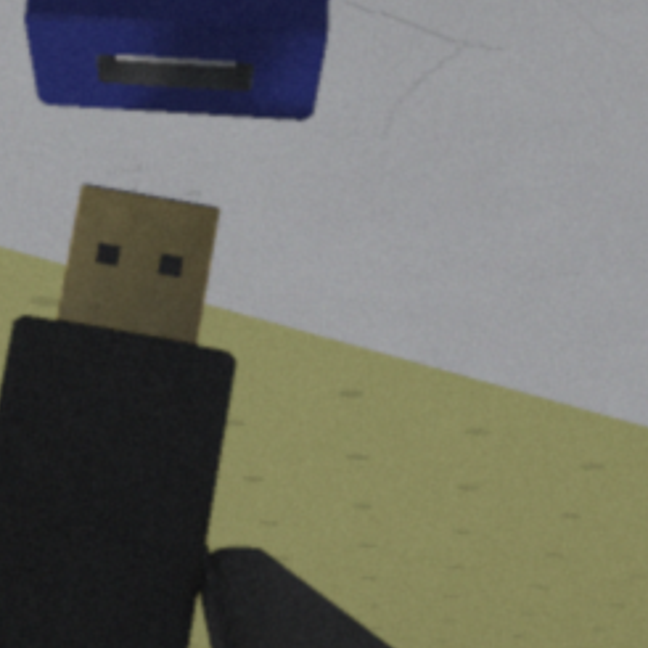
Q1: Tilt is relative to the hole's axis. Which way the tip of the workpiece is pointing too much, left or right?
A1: It points too much to the right.

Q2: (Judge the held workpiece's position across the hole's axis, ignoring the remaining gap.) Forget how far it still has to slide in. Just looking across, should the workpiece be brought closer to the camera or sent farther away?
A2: closer

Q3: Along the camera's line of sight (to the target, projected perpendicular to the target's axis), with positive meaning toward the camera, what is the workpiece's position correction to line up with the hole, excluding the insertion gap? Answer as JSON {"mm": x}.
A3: {"mm": 11}

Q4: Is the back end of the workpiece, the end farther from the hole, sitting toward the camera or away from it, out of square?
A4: Away from it

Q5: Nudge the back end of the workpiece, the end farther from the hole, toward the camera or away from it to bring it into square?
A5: Toward the camera

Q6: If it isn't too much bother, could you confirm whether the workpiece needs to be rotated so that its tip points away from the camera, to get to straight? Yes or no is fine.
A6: Yes

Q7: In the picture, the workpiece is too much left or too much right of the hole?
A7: Too much left

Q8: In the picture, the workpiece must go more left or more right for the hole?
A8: More right

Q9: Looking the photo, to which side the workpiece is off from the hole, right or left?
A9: Left
